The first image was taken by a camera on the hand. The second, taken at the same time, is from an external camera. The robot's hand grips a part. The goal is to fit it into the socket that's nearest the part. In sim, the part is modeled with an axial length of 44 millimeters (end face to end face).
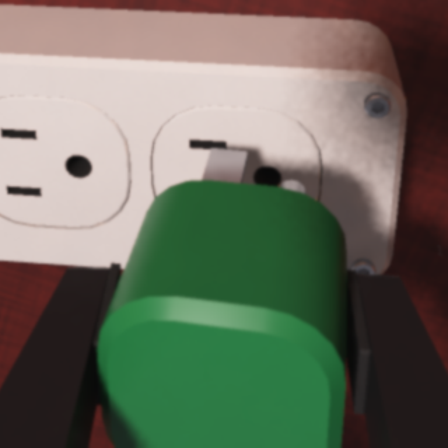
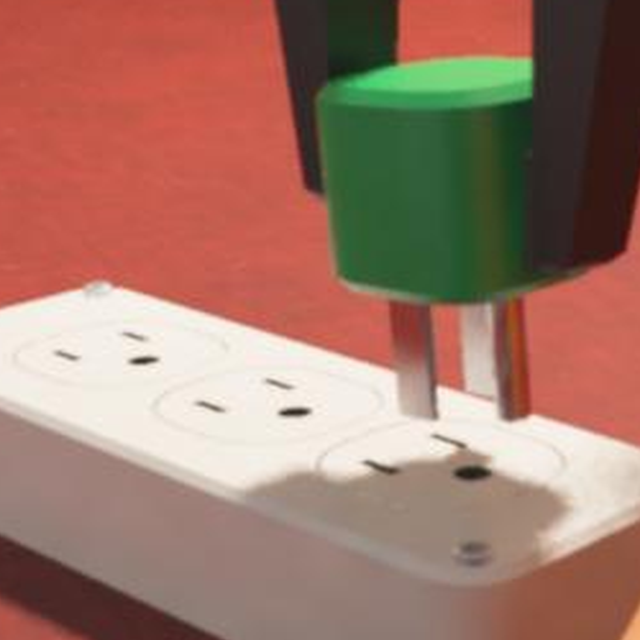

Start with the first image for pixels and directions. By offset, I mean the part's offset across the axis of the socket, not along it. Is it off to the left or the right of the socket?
right
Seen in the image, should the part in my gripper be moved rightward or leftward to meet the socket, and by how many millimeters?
Leftward, 4.2 mm
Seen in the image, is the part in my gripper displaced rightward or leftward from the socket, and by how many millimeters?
Rightward, 4.2 mm
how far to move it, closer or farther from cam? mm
farther, 3.6 mm
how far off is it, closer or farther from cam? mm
closer, 3.6 mm
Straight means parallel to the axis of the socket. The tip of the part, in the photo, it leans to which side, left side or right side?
right
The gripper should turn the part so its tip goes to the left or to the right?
So the tip goes to the left.
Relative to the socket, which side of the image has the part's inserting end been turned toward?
Right
